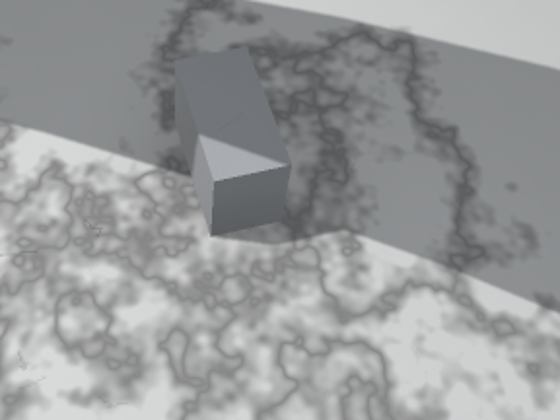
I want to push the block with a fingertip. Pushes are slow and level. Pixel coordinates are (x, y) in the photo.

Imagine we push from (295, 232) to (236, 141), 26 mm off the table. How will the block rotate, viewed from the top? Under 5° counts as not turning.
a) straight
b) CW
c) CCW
a
